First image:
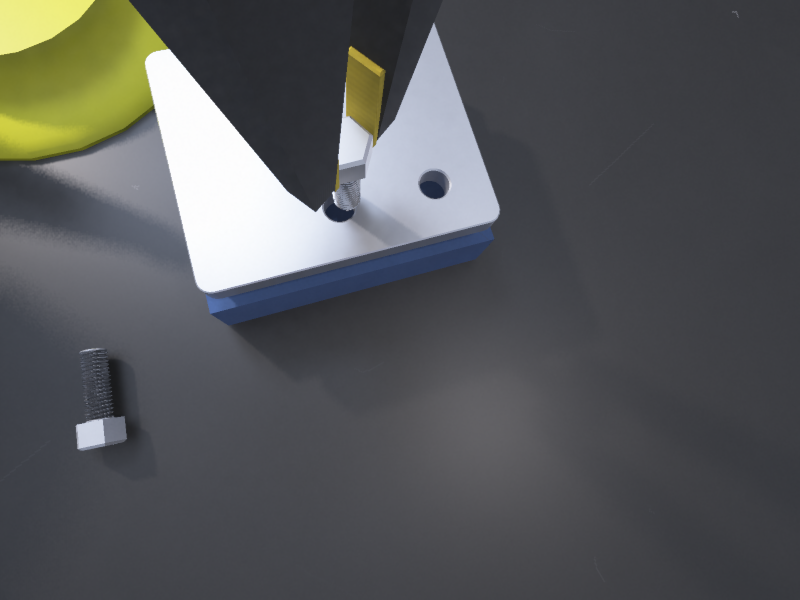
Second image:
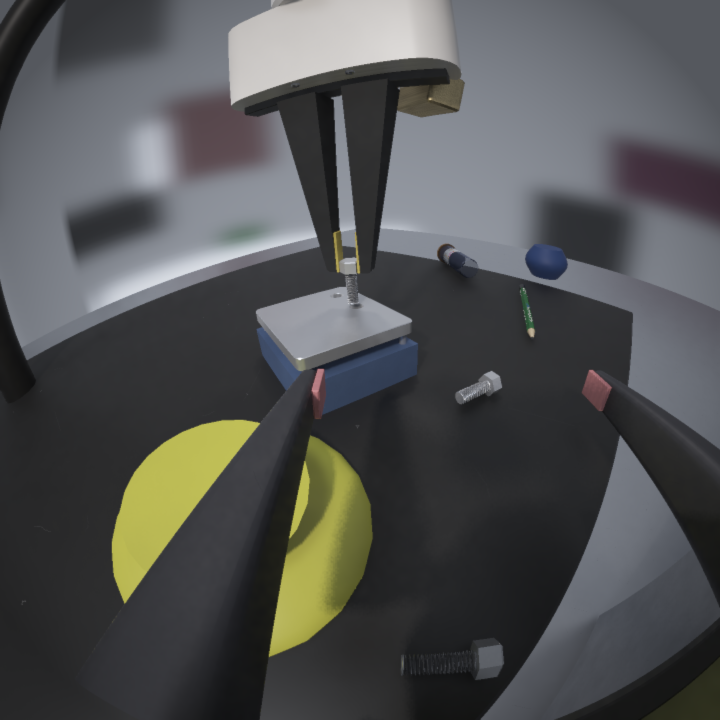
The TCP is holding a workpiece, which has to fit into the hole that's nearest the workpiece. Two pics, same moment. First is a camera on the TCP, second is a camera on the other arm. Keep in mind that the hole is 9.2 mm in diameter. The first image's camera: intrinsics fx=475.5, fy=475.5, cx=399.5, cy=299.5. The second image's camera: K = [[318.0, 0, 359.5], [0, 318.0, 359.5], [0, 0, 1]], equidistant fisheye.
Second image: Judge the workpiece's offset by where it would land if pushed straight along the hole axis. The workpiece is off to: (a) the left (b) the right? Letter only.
a
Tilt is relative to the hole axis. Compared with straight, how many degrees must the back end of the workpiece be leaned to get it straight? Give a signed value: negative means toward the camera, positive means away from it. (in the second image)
+2°
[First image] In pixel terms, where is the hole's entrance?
[339, 206]
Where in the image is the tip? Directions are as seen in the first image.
[347, 198]
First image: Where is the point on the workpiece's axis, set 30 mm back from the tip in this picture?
[342, 142]
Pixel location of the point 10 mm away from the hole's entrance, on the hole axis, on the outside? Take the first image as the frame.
[339, 191]
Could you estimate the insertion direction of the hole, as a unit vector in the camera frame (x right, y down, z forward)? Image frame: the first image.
[-0.11, 0.20, 0.97]
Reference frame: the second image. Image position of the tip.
[353, 302]
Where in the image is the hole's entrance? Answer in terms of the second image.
[356, 306]
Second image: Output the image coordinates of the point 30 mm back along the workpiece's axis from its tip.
[349, 260]
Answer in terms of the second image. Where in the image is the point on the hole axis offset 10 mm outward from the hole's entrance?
[355, 292]
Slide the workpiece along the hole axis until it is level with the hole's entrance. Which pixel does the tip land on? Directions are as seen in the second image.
[353, 305]
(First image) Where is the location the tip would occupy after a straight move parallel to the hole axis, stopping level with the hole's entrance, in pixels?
[347, 201]
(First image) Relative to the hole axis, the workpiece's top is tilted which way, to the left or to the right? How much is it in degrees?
Left, 2°
